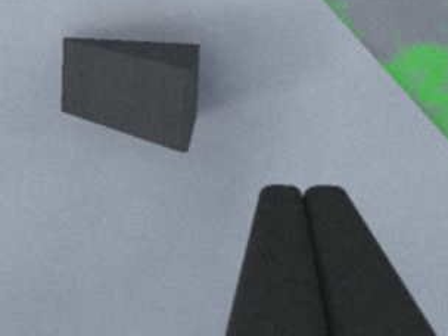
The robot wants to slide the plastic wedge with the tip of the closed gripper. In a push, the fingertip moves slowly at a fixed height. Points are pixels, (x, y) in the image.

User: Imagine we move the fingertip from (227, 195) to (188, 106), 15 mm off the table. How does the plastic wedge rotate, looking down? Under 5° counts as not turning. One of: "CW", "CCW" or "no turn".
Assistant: CCW
